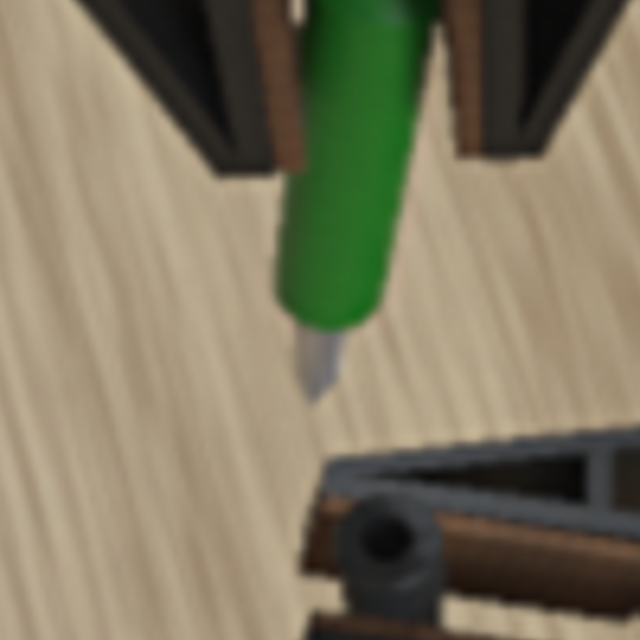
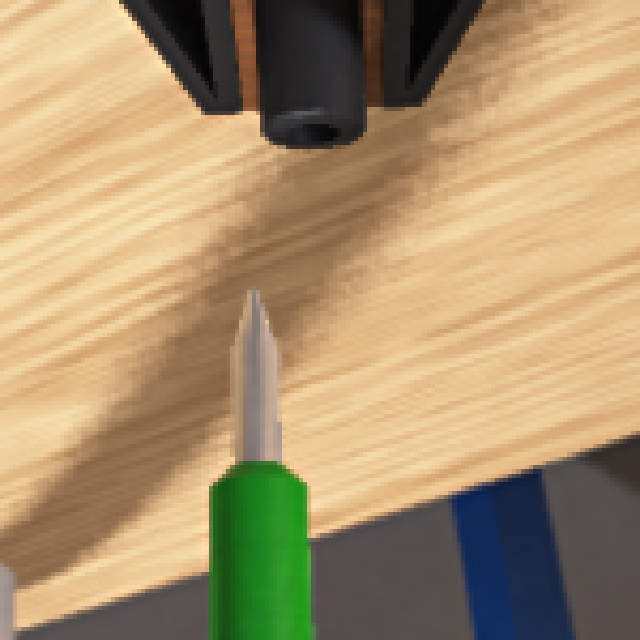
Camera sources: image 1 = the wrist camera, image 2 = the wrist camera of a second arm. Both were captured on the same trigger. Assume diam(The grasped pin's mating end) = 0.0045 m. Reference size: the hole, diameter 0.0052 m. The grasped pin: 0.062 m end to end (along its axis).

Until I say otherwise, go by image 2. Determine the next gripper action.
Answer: Swing the grasped pin's rear end 9° away from the viewer, pivoting on its tip. Move the grasped pin 6.5 mm to the right and 6.9 mm toward the viewer. Then push it straight in.

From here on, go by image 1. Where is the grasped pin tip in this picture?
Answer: [310, 402]

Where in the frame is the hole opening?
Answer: [387, 538]

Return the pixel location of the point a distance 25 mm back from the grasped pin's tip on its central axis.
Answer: [333, 252]

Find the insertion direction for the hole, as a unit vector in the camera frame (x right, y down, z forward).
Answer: [0.12, 0.32, 0.94]

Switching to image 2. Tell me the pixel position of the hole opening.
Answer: [313, 133]

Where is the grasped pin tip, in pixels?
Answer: [253, 288]

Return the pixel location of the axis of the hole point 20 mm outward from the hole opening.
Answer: [322, 336]

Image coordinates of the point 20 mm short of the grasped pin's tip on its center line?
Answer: [258, 484]

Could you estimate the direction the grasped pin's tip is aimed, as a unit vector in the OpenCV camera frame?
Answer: [-0.01, -0.97, 0.25]

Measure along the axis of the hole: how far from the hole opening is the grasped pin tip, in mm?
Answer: 13.4 mm

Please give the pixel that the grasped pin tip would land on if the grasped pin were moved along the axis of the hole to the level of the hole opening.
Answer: [249, 159]

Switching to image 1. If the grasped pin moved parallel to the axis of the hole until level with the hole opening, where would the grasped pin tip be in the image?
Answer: [321, 472]
